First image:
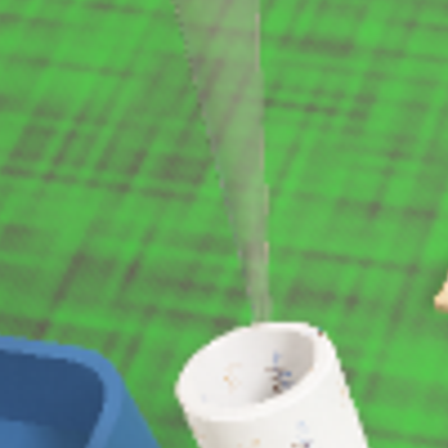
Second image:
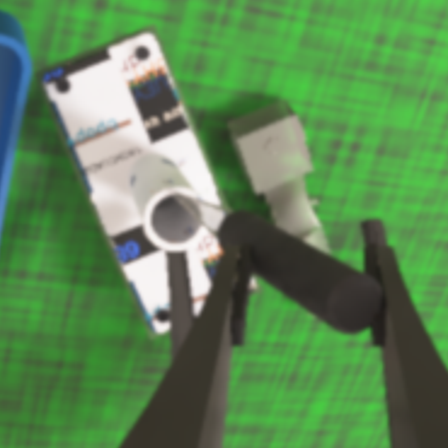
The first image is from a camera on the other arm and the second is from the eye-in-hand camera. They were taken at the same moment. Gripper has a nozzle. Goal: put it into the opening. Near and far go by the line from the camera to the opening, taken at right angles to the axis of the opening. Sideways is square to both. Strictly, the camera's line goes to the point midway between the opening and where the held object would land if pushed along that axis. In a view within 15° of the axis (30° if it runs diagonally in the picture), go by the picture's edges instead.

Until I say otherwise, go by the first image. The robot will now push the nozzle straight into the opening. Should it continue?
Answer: No. Tilt the nozzle's rear end 10 degrees left and 4 degrees away from the camera, pivoting on its tip. Move the nozzle 2.7 mm left and 6.6 mm towards the camera. Then guide it straight in.
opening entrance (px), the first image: [254, 366]
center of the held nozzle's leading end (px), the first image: [262, 320]
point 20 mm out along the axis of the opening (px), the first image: [194, 214]
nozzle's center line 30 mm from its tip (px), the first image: [228, 82]
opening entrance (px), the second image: [176, 219]
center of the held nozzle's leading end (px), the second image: [175, 193]
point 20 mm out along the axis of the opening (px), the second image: [186, 237]
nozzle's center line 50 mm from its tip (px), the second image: [248, 239]
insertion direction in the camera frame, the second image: [-0.26, -0.09, 0.96]
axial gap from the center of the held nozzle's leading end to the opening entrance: 1.1 mm
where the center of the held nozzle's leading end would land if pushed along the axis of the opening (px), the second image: [175, 193]
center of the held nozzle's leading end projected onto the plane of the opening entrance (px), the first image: [265, 328]
